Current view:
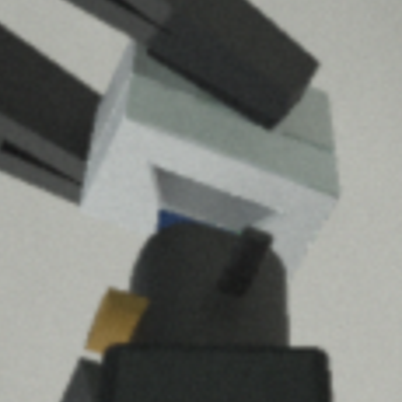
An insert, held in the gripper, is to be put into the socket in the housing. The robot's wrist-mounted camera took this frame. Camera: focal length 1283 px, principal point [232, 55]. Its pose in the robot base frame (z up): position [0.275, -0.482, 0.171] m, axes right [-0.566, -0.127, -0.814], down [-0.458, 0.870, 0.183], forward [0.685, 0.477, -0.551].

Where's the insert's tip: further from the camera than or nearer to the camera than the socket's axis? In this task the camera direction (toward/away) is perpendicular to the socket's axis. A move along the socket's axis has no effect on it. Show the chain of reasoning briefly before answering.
Leading end at [209, 235], socket at [209, 205]
Gap along the axis ≈ 8.5 mm
Pushed straight in, it lands at [211, 189]
Its miss has a component of 16.3 px nearer to the camera
Scale that way ≈ 7.43 px/mm
Offset = 16.3 / 7.43 = 2.2 mm
Answer: nearer
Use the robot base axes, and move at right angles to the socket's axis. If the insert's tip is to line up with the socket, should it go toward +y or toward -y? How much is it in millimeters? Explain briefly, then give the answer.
Move to the right ≈ -0.1 mm, along [-0.57, -0.09, -0.82]
Move further from the camera ≈ 2.2 mm, along [-0.05, 1.00, -0.08]
y: -0.1 × -0.09 + 2.2 × 1.0 = 2.2 mm
Answer: +y, 2.2 mm
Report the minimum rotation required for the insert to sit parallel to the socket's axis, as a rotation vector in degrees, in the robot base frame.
[0, 0, 0]
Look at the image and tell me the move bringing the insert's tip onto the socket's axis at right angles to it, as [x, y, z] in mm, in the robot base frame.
[0.0, 2.2, -0.1]
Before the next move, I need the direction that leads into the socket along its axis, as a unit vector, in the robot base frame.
[0.82, 0.00, -0.57]
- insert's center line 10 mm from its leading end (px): [207, 297]
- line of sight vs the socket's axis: 35 deg
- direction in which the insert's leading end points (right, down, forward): [0.00, -0.48, 0.88]
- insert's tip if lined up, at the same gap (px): [207, 252]
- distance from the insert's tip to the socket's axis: 2.2 mm
